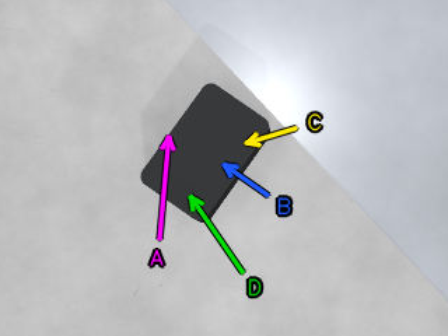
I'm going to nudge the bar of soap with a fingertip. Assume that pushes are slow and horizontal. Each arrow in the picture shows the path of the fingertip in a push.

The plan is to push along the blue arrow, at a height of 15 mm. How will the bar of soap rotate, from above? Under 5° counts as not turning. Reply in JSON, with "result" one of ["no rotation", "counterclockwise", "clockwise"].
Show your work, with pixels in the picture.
The push goes from [267, 195] to [224, 165].
In the picture, it goes mostly left.
The center of mass is at [207, 153].
The push's line passes through the center of mass.
Pushing left, through the center of mass, slides it with almost no turn.
Answer: {"result": "no rotation"}
